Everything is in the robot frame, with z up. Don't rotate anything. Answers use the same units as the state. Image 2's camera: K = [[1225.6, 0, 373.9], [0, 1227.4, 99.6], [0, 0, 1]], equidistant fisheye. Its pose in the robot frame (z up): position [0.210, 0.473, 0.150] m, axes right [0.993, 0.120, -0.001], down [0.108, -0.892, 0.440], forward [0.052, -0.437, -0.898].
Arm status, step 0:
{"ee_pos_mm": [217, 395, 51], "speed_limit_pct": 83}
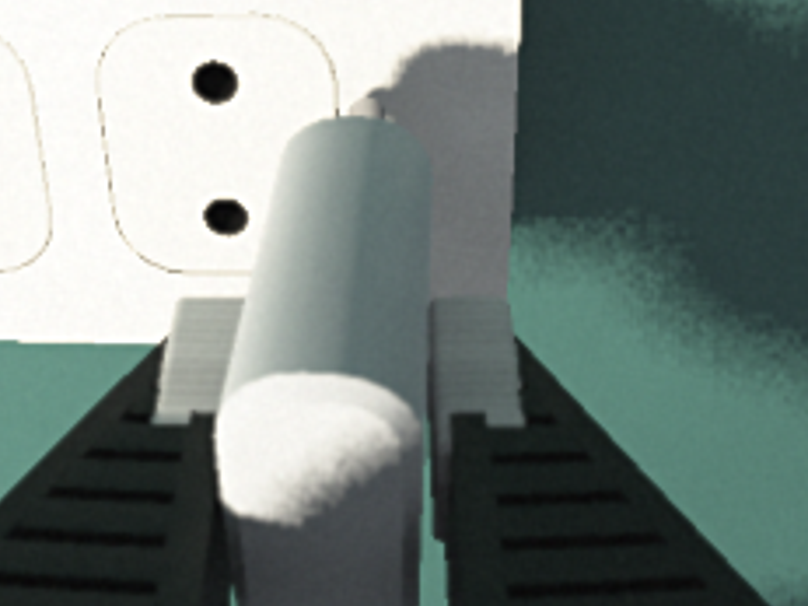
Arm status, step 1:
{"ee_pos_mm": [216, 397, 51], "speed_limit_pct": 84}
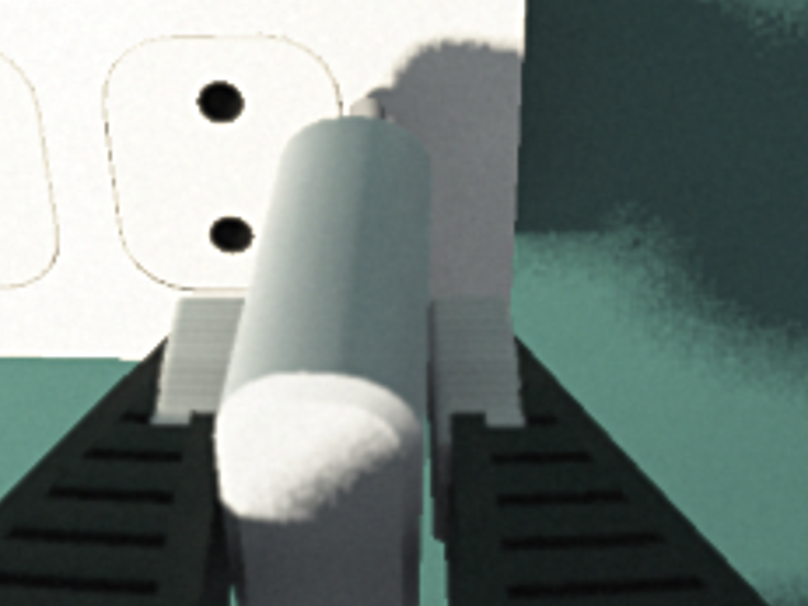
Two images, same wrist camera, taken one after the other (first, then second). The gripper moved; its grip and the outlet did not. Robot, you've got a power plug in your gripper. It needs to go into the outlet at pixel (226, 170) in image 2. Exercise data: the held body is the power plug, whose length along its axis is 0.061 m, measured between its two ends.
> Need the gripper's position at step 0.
[217, 395, 51]
